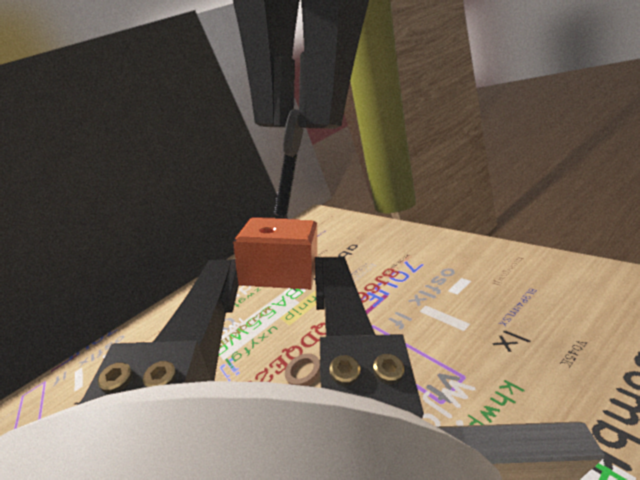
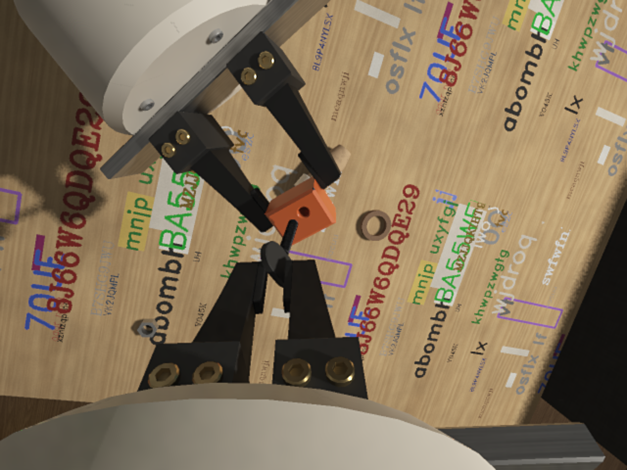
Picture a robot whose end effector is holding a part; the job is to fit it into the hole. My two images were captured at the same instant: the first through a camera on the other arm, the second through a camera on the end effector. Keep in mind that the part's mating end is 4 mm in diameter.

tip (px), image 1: [280, 214]
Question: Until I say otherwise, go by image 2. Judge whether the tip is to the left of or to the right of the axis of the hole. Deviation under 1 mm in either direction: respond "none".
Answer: left
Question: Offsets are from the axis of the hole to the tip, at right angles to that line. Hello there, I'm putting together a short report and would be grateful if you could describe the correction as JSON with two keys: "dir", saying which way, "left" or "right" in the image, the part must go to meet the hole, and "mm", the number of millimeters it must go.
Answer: {"dir": "right", "mm": 3}
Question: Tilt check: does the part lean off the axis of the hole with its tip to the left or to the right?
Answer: right
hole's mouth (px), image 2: [303, 212]
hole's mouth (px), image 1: [267, 230]
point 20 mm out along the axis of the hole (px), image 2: [299, 236]
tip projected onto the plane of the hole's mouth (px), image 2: [294, 217]
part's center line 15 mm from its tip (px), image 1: [289, 163]
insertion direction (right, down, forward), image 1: [-0.01, 0.91, 0.42]
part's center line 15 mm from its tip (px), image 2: [284, 248]
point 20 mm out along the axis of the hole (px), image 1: [263, 163]
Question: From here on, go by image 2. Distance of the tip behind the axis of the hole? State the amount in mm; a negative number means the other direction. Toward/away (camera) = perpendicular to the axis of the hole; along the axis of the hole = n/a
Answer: 3
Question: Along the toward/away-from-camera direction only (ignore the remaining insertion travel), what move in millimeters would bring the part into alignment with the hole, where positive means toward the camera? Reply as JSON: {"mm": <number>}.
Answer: {"mm": 3}
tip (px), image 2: [293, 223]
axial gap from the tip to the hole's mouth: 5 mm
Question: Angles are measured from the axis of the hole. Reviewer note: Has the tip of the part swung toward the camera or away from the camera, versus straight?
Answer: The tip has swung 11° toward the camera.
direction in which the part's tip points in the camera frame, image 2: [0.15, -0.60, 0.79]
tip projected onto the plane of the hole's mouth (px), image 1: [281, 230]
